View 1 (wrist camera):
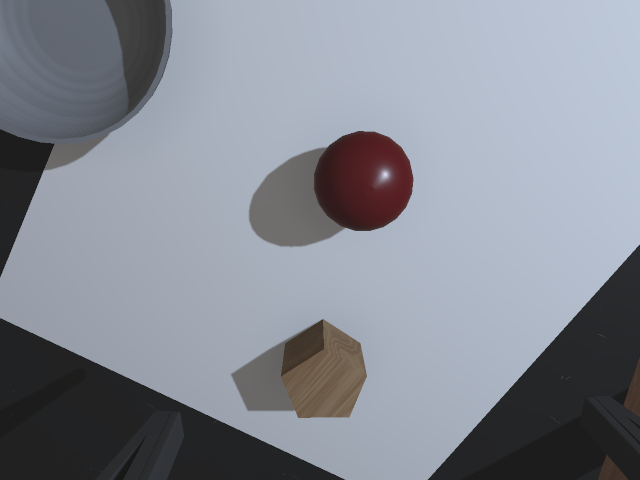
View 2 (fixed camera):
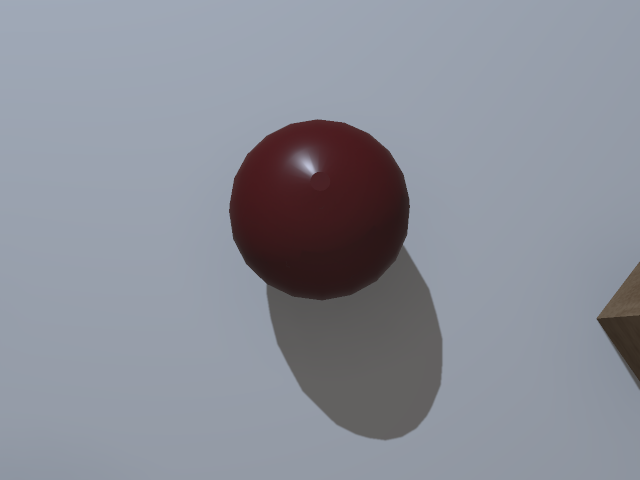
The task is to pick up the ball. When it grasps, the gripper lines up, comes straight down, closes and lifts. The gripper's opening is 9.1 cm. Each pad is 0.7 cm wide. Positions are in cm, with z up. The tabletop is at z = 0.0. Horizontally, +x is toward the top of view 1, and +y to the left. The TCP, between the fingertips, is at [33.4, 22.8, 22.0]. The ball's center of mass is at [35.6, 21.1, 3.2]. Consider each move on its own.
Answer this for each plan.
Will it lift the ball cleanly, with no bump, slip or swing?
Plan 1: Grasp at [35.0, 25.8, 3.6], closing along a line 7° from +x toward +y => No
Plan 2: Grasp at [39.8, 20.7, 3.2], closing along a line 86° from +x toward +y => No
